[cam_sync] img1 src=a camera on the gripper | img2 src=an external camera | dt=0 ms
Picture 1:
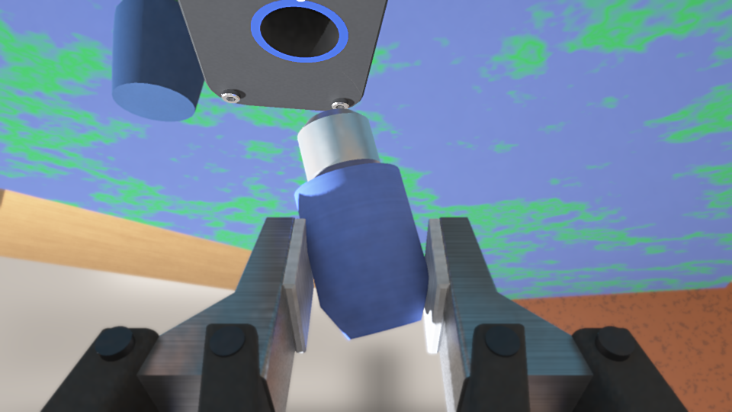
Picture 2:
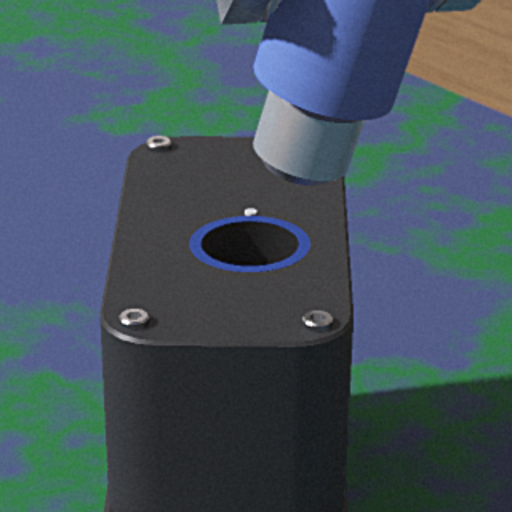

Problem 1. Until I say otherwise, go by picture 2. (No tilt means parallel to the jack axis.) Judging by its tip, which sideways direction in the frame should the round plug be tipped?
Right

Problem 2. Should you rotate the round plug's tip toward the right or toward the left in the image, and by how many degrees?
Toward the right, 15°

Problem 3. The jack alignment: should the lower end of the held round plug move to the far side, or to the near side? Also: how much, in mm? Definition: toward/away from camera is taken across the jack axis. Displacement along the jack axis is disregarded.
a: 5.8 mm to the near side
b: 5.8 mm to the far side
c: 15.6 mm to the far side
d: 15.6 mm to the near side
b
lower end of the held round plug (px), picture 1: [331, 121]
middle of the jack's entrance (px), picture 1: [300, 33]
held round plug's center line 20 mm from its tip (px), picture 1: [355, 213]
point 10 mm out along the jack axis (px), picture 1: [297, 77]
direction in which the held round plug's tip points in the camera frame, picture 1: [-0.25, -0.94, 0.23]
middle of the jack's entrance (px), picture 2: [249, 243]
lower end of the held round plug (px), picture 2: [296, 168]
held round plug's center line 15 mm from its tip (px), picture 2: [325, 78]
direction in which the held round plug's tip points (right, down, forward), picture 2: [-0.23, 0.77, 0.59]
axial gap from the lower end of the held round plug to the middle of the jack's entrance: 15.8 mm
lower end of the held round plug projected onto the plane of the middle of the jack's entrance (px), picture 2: [294, 261]
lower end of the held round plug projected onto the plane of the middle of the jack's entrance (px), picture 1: [333, 54]

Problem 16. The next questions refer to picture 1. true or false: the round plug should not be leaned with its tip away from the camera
false

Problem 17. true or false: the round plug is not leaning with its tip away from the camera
true

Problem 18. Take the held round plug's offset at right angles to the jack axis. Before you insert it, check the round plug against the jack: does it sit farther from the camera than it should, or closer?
Farther

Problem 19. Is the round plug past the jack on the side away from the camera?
Yes
